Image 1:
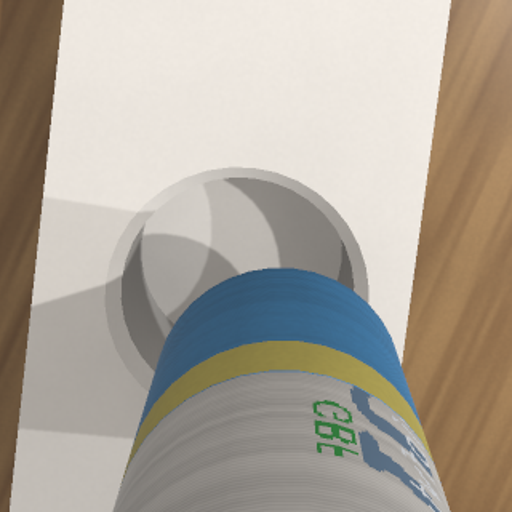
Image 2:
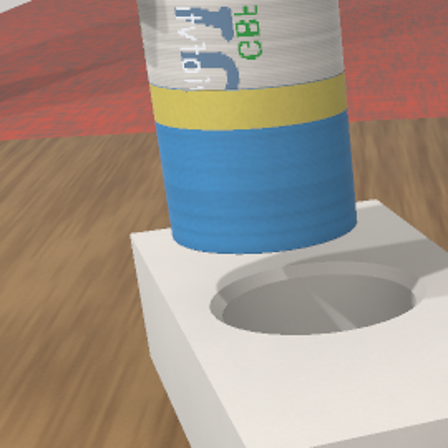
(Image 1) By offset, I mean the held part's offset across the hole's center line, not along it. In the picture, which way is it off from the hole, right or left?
right

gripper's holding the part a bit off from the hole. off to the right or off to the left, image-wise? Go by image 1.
to the right

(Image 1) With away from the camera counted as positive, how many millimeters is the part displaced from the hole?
7.4 mm

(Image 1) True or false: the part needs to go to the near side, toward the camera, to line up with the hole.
True
